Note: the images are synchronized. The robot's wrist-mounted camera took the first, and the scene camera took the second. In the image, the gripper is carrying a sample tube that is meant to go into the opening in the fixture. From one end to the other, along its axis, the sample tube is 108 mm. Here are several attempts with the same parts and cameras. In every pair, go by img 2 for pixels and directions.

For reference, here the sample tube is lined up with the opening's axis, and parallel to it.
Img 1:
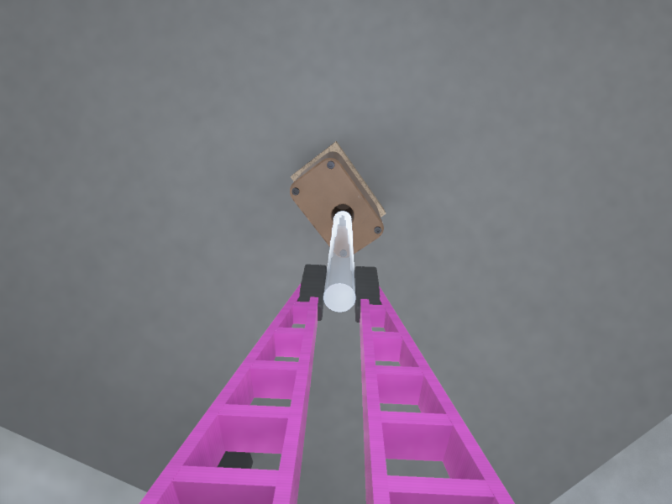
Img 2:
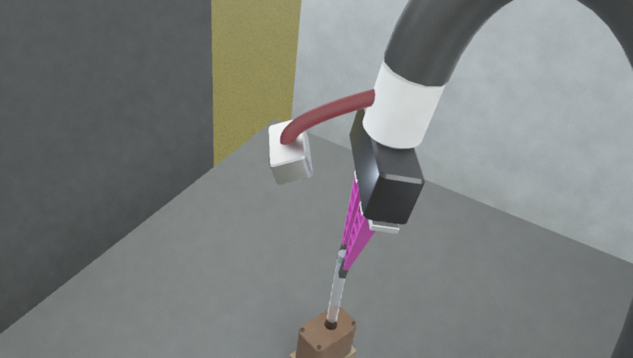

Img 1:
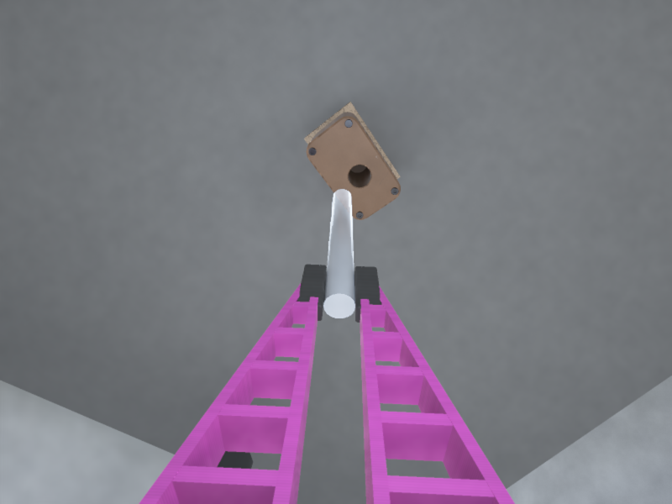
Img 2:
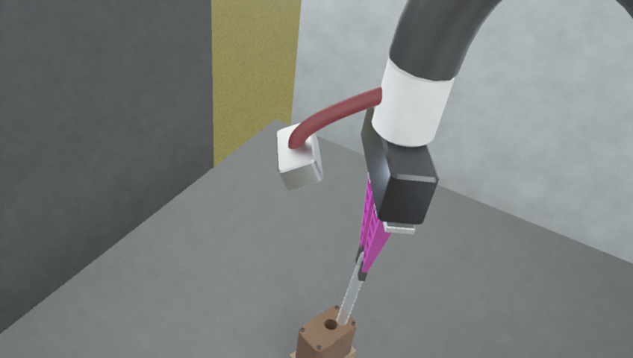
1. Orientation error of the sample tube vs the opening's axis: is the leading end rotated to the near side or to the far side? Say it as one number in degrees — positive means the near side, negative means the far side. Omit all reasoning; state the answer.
+2

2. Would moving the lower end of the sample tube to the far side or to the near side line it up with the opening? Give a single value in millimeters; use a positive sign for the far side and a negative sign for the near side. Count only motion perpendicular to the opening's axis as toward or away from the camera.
+8.8
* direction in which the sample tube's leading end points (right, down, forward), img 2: [-0.20, 0.77, 0.60]

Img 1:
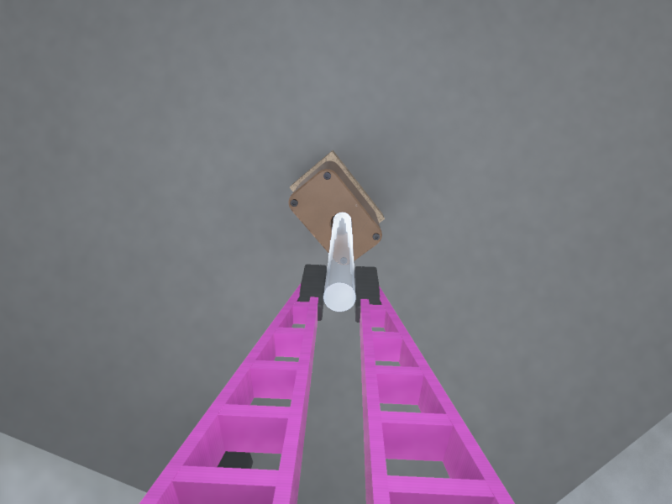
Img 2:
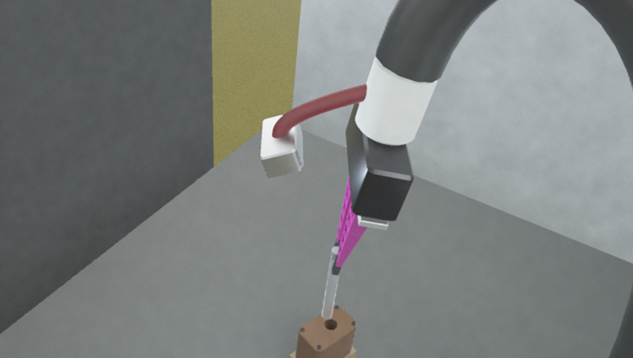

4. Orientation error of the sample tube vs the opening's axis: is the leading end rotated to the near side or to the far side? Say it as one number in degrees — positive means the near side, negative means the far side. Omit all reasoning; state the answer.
0
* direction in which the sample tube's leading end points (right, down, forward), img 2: [-0.09, 0.78, 0.62]
